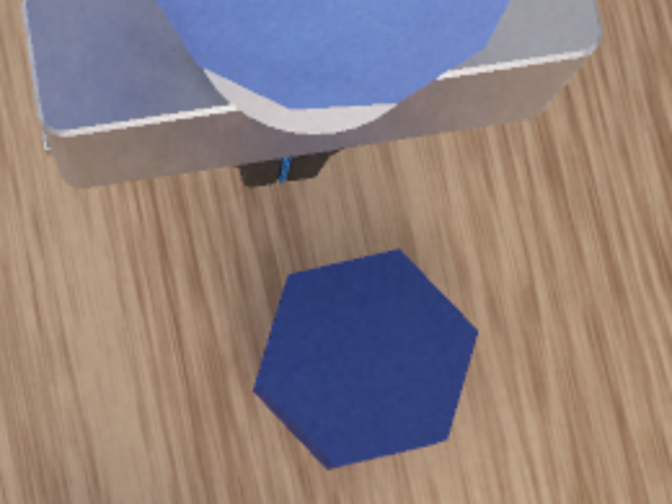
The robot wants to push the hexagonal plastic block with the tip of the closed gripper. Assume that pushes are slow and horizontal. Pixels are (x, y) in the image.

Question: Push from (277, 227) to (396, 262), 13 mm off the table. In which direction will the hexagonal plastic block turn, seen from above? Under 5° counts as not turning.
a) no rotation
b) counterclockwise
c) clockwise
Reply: c
